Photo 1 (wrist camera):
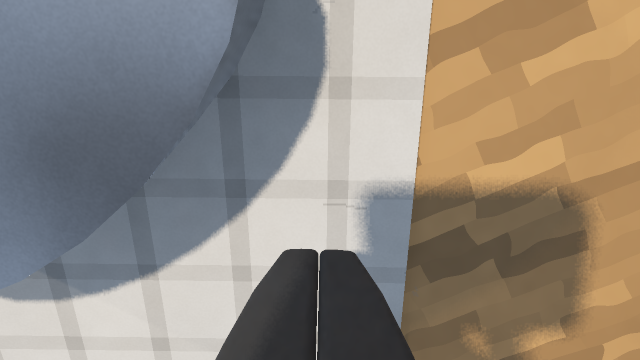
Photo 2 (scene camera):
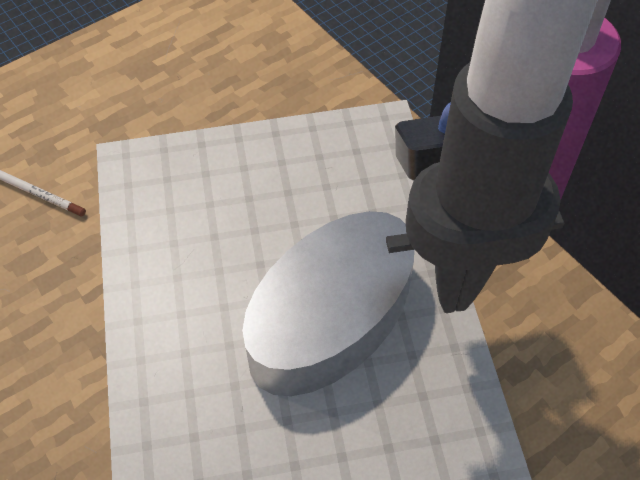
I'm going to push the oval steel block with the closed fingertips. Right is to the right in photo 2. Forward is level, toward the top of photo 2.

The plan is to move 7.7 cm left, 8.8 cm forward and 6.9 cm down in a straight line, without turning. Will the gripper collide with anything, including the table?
Yes.
